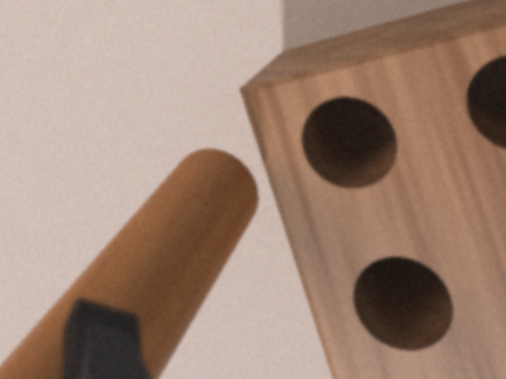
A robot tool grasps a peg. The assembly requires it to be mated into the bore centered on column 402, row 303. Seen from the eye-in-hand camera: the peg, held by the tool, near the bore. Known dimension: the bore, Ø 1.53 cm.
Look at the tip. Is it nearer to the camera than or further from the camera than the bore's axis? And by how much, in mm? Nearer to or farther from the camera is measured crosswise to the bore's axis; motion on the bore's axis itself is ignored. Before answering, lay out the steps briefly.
Tip at (218, 186), bore at (402, 303)
Gap along the axis ≈ 5.1 mm
Pushed straight in, it lands at (224, 178)
Its miss has a component of 36.9 px nearer to the camera
Scale that way ≈ 5.69 px/mm
Offset = 36.9 / 5.69 = 6.5 mm
Final answer: 6.5 mm nearer

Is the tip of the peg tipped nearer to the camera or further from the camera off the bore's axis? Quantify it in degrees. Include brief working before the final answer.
Tip at (218, 186)
30 mm back along its center line: (160, 266)
If it were straight, that would be at (170, 245)
The difference has a component of 24.0 px further from the camera
At about 6.83 px/mm, that's 24.0 / 6.83 = 3.5 mm
Its rear end leans asin(3.5 / 30) = 7° that way, so its tip points nearer to the camera
Final answer: 7° nearer

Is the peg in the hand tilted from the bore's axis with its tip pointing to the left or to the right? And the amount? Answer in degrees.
1° right
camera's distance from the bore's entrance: 16.8 cm
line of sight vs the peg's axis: 27°
